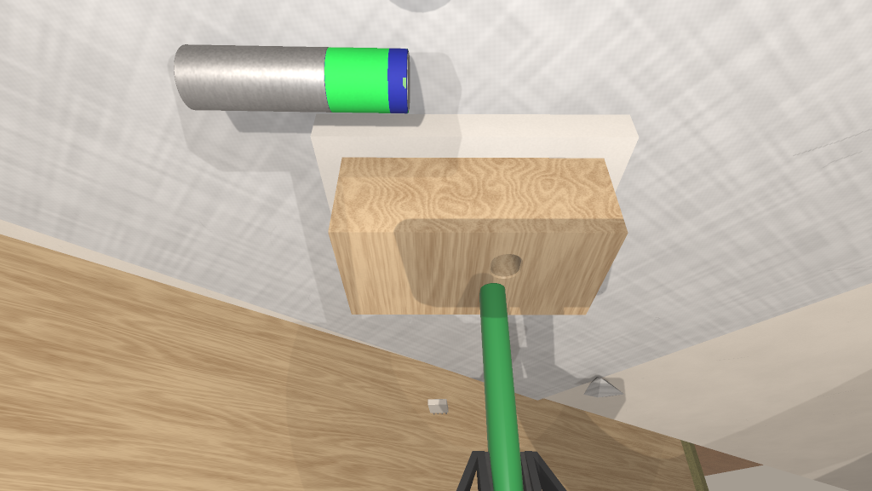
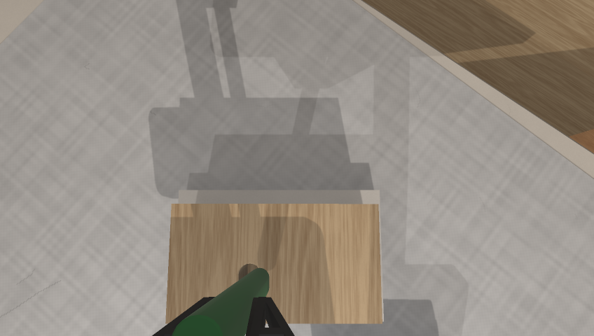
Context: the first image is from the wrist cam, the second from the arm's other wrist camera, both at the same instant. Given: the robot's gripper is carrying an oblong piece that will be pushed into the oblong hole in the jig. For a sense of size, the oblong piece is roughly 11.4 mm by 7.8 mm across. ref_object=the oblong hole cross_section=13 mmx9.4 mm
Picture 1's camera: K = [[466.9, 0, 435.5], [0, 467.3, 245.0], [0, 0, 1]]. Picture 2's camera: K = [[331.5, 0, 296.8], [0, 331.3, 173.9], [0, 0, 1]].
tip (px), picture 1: (492, 291)
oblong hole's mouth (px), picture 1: (506, 266)
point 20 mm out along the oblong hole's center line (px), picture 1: (511, 321)
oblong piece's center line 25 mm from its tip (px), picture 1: (497, 368)
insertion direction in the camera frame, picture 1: [0.00, -0.79, 0.61]
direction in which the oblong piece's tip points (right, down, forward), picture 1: [0.00, -0.83, 0.56]
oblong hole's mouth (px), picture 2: (249, 279)
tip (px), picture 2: (259, 282)
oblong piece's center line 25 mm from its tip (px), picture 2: (250, 293)
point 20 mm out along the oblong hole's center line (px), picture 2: (241, 289)
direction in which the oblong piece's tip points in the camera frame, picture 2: [0.00, 0.19, 0.98]
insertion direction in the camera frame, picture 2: [0.00, 0.13, 0.99]
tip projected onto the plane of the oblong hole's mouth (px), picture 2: (261, 278)
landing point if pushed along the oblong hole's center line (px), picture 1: (490, 267)
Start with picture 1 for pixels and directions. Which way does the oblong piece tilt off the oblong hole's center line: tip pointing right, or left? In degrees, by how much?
1° right
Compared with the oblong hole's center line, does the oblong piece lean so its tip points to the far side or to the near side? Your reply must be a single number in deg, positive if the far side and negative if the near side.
-3
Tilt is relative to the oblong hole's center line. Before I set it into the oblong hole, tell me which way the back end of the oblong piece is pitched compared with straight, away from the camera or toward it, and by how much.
Away from the camera by 3°
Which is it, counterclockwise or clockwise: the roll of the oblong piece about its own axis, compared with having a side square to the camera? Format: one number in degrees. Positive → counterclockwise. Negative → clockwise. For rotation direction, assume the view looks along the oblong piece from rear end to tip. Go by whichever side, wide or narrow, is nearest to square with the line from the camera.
-8
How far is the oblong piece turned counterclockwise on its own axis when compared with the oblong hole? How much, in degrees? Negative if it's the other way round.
0
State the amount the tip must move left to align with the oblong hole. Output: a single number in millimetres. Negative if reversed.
-5
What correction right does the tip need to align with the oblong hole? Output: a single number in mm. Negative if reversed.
+5
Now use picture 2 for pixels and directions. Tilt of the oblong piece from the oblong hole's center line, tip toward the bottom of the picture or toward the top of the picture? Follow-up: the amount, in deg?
3° down
